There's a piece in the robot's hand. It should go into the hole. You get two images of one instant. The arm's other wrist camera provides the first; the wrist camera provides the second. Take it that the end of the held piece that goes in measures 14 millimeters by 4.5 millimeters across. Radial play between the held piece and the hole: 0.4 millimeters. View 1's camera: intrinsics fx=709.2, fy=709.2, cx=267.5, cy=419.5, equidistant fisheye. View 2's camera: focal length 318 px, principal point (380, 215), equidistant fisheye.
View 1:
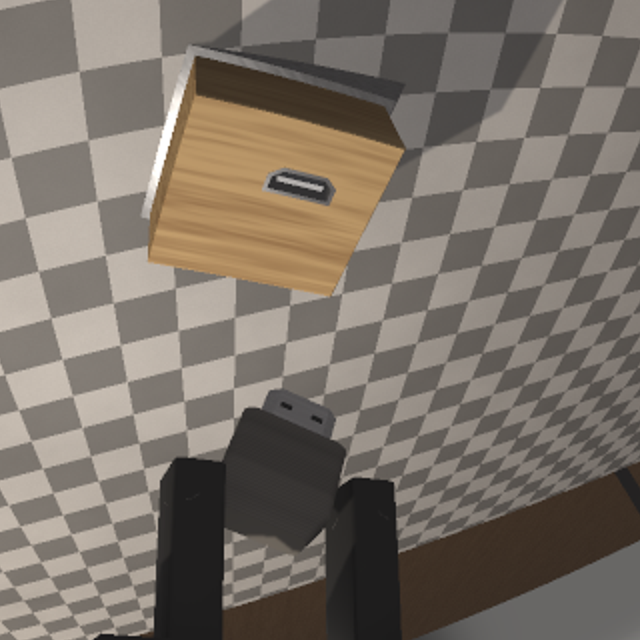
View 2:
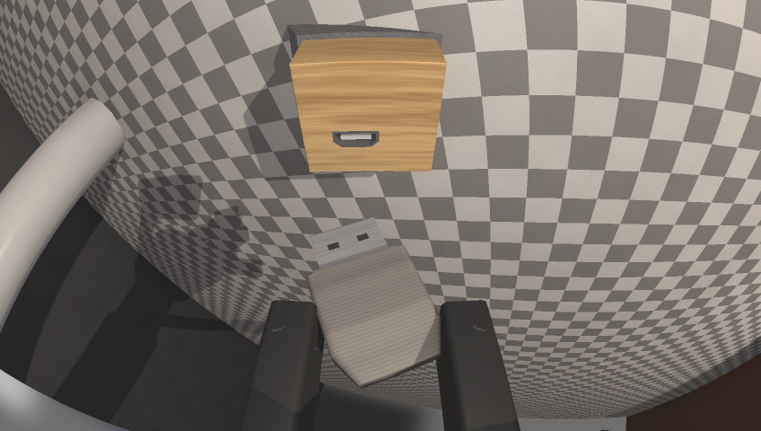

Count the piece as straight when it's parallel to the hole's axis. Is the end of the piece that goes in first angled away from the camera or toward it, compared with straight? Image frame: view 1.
away

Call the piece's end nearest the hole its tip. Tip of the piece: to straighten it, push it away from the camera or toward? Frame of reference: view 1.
Toward

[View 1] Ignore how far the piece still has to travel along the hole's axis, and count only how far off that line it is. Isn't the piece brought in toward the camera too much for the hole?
No

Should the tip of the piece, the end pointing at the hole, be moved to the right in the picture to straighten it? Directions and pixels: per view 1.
No

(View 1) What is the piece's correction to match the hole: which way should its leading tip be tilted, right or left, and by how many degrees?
Left, 18 degrees
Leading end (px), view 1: (302, 405)
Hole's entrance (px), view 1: (300, 185)
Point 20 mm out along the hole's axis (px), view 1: (313, 235)
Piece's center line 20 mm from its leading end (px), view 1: (277, 481)
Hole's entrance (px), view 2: (355, 139)
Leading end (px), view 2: (342, 231)
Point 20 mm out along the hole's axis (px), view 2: (352, 177)
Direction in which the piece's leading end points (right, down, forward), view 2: [-0.36, -0.74, 0.57]
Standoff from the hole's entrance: 53 mm
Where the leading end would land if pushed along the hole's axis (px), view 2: (355, 100)
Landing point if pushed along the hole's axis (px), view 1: (275, 239)
